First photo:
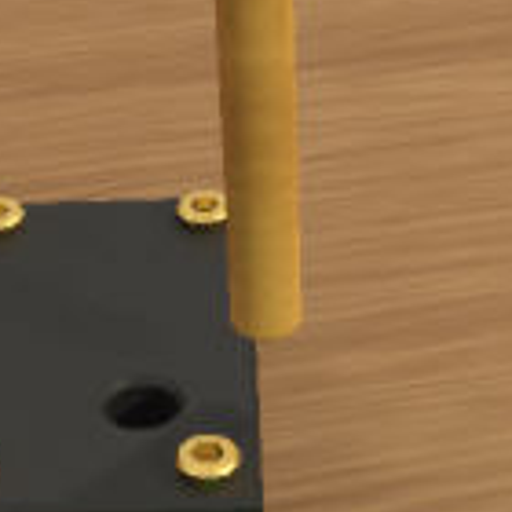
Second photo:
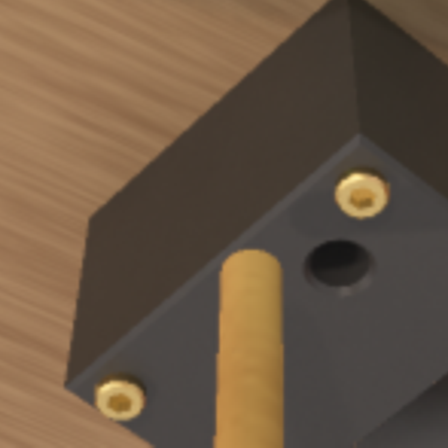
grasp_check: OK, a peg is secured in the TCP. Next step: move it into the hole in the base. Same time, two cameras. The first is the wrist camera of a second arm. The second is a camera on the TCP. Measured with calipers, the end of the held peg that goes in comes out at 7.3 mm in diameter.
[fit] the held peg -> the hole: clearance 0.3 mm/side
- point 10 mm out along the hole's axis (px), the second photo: [343, 327]
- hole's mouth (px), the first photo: [141, 401]
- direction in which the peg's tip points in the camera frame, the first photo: [0.08, 0.78, 0.61]
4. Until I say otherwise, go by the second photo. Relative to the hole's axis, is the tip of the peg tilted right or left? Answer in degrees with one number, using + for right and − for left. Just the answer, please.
0
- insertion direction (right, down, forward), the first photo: [0.06, 0.77, 0.64]
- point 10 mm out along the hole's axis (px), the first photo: [136, 325]
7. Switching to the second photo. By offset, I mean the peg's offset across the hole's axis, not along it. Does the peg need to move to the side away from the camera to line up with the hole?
Yes
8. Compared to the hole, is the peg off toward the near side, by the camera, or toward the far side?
Toward the near side, 7.9 mm.
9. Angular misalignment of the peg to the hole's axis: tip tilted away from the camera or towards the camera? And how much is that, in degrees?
towards, 2°
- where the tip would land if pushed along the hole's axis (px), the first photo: [267, 386]
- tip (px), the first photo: [266, 326]
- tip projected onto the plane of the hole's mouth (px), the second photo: [252, 221]
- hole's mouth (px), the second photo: [339, 268]
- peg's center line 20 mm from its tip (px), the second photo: [250, 403]
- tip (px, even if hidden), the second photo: [251, 266]
